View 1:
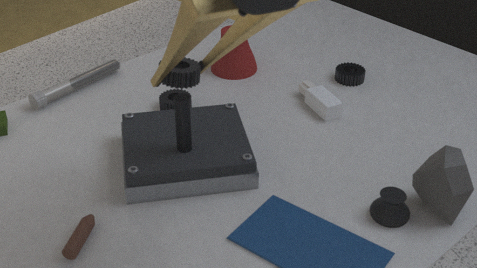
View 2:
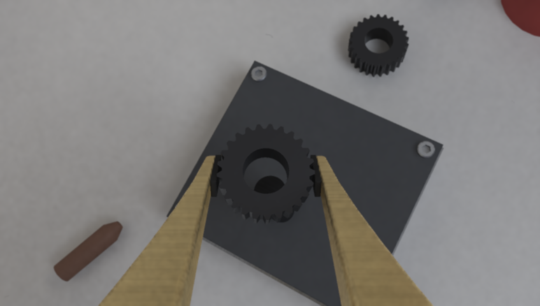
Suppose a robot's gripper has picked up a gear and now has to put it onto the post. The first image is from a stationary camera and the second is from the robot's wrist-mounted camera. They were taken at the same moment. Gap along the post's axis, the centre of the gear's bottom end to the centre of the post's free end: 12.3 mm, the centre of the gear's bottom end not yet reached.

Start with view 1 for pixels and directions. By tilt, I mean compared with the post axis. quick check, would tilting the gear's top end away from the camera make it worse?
yes

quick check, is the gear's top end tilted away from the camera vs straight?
yes

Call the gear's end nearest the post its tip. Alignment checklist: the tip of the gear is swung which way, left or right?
left

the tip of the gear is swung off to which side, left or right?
left

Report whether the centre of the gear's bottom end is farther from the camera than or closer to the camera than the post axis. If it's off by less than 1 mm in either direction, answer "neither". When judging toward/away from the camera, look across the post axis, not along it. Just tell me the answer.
farther

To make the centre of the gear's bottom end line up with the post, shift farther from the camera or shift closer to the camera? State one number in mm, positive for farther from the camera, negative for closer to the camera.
-2

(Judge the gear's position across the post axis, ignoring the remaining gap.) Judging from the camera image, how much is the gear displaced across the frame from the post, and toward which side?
1 mm toward the left

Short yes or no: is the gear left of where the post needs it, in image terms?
Yes
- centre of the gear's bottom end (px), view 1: (179, 79)
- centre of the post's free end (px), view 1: (181, 97)
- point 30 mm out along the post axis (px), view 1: (179, 56)
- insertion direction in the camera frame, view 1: [-0.01, 0.82, 0.57]
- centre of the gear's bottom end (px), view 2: (265, 178)
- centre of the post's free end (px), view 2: (270, 191)
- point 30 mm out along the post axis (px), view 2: (257, 171)
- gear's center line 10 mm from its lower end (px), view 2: (265, 171)
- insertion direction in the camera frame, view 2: [0.12, 0.24, 0.96]
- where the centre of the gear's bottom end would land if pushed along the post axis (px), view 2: (270, 186)
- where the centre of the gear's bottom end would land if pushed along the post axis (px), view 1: (180, 96)

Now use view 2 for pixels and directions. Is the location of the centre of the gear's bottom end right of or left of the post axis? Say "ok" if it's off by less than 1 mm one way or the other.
ok
